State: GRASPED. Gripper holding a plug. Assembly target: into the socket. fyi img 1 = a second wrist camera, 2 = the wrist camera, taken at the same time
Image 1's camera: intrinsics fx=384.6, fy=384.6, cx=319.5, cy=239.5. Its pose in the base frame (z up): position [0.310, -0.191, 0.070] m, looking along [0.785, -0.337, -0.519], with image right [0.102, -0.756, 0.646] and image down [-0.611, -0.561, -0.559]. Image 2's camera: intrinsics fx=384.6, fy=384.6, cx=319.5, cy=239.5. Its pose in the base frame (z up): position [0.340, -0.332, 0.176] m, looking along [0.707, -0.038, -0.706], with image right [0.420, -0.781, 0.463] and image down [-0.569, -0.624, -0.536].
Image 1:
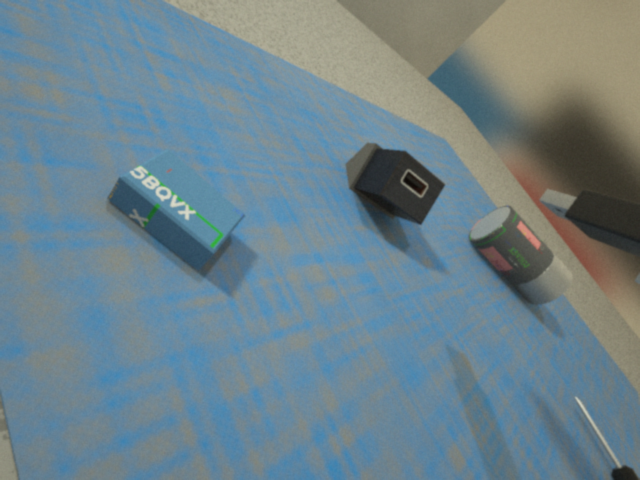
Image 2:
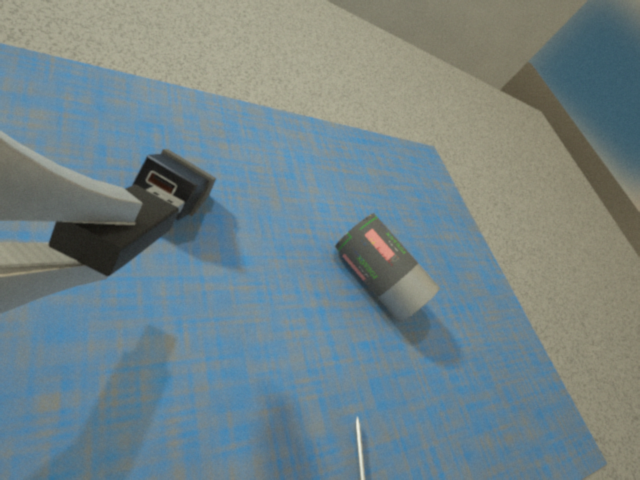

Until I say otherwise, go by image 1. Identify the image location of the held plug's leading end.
(552, 202)

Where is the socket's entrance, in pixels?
(414, 183)

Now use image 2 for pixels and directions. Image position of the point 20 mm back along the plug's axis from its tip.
(141, 214)

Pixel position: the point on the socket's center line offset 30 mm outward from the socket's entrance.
(134, 191)

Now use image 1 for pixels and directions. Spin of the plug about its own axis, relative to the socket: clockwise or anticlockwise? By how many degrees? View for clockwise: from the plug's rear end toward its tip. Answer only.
2° anticlockwise

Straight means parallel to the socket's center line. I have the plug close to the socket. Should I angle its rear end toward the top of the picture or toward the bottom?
Top

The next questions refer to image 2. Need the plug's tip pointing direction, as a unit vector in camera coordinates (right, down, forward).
[0.05, -0.34, 0.94]

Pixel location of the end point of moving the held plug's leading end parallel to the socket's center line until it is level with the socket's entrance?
(201, 184)

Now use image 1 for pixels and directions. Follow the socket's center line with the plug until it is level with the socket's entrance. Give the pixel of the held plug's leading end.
(450, 183)

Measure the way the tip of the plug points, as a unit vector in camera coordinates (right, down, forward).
[-0.31, -0.36, 0.88]

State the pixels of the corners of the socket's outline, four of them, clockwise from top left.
(408, 170), (427, 186), (421, 196), (401, 181)

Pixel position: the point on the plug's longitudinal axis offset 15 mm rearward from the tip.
(595, 216)

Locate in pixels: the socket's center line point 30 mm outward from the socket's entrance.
(467, 194)

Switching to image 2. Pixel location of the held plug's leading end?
(167, 198)

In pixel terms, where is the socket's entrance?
(161, 183)

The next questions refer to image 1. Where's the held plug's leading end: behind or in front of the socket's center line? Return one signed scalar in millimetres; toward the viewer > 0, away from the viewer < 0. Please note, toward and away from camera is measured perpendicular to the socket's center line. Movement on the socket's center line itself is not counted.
-19.0

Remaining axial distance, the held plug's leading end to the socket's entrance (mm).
48.1 mm

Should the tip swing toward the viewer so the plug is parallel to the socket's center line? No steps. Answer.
Yes

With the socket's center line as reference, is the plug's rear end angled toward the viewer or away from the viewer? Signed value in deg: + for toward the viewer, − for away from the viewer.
4

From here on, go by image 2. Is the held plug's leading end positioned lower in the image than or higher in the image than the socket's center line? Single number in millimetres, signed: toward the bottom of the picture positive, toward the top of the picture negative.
6.7

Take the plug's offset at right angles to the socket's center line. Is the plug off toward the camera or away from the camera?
toward the camera
